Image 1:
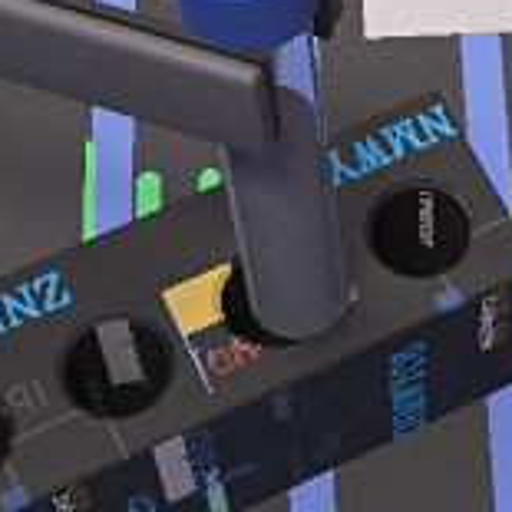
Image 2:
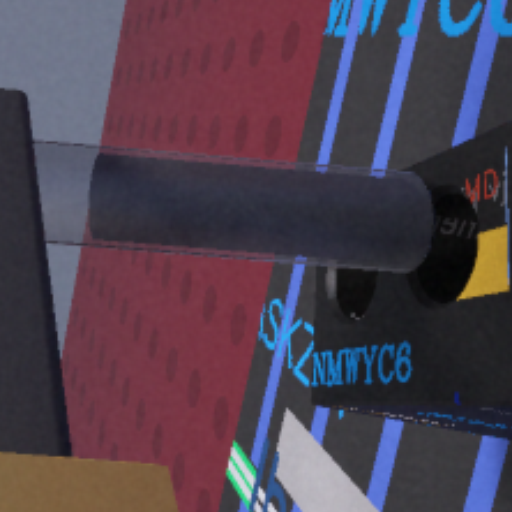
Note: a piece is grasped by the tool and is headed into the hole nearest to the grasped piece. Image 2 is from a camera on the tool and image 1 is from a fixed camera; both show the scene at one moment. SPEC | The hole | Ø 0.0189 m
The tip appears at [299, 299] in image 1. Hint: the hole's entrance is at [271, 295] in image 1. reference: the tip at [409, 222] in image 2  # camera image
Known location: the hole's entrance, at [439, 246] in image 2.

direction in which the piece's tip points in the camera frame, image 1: [0.01, 0.58, 0.81]
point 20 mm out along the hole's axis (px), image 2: [325, 226]
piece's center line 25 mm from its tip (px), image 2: [270, 210]
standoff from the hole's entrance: 3.1 mm
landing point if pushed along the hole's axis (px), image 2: [427, 225]
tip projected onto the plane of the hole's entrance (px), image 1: [300, 306]

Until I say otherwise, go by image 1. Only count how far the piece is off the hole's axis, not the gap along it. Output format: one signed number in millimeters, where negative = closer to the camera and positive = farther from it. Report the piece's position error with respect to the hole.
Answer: -3.1

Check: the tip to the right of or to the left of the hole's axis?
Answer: right

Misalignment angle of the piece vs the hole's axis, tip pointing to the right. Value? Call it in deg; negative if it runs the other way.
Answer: +1

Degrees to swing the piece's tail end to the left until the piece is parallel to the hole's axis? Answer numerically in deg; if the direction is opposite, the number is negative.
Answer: -1

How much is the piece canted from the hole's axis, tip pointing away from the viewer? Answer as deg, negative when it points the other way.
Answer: -5

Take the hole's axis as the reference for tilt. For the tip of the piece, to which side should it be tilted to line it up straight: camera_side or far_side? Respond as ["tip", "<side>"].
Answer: ["tip", "far_side"]

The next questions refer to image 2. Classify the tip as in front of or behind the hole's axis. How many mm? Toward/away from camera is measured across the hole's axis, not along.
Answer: 4.8 mm behind
